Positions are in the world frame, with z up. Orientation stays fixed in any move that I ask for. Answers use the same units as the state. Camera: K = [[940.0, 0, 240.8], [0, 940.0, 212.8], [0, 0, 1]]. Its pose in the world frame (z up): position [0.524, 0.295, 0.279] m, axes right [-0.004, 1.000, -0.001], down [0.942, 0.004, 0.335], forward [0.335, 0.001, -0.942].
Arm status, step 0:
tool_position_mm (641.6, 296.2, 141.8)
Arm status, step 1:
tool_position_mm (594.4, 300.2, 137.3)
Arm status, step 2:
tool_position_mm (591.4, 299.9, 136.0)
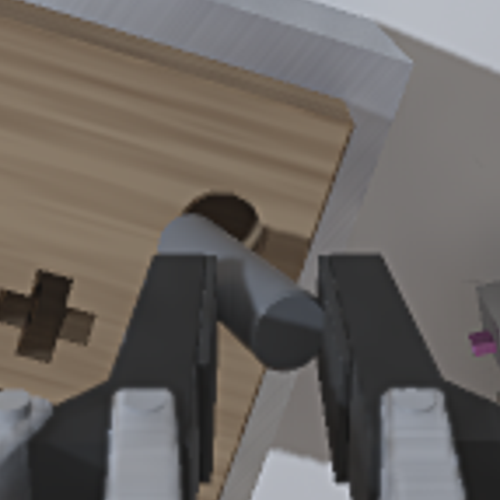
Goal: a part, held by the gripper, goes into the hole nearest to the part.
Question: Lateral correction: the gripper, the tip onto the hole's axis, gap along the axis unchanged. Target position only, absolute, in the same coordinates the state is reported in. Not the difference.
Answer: (591.6, 306.6, 136.0)

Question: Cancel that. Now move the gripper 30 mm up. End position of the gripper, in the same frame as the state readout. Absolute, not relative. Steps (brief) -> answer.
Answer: Now at (591.4, 299.9, 136.0)
Move by (0.0, 0.0, 30.0)
x: 591.4 + 0.0 = 591.4
y: 299.9 + 0.0 = 299.9
z: 136.0 + 30.0 = 166.0
So: (591.4, 299.9, 166.0)

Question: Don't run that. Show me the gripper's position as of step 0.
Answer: (641.6, 296.2, 141.8)
